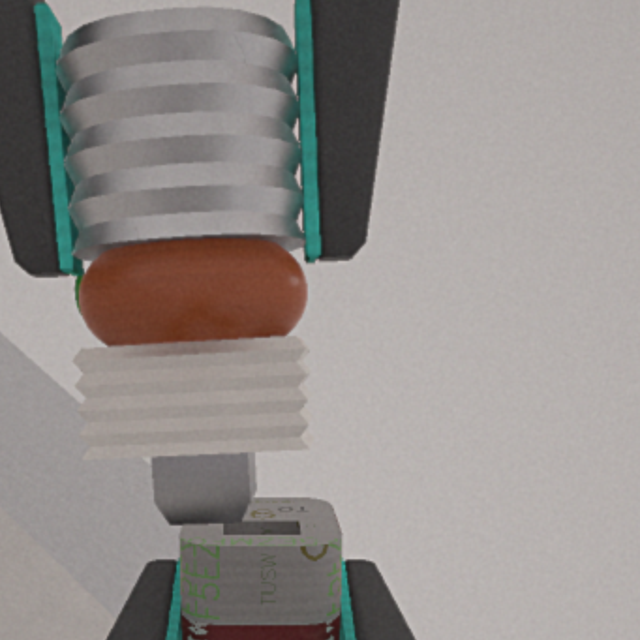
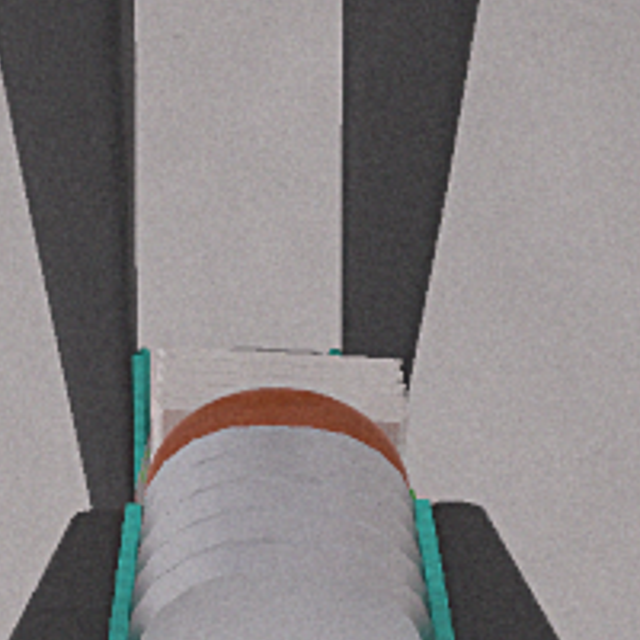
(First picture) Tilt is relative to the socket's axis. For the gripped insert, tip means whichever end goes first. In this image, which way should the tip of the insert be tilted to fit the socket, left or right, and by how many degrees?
Left, 3.0 degrees
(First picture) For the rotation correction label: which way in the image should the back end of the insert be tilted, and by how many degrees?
Right, 3.0°
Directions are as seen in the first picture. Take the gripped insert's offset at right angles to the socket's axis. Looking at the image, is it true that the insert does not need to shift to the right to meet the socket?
No
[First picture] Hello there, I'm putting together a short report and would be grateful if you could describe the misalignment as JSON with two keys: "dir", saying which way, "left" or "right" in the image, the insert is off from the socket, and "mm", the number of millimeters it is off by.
{"dir": "left", "mm": 8.1}
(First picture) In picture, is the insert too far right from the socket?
No
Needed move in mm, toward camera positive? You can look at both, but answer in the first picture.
-28.5 mm
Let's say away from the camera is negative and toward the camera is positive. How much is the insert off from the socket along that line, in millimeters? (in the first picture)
+28.5 mm
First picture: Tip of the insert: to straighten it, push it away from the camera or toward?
Away
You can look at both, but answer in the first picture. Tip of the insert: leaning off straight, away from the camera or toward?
Toward
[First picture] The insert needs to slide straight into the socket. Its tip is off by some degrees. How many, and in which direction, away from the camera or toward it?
4.0 degrees, toward the camera.
